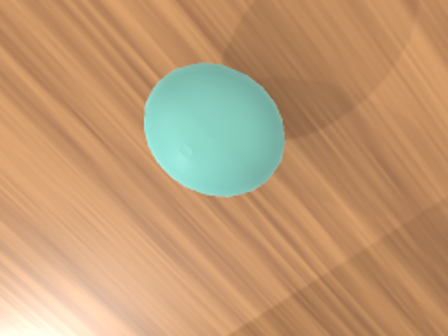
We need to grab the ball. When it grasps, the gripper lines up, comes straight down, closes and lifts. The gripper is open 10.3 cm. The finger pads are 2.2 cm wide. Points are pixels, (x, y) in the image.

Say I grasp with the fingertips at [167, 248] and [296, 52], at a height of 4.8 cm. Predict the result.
It slips out as the fingers close.
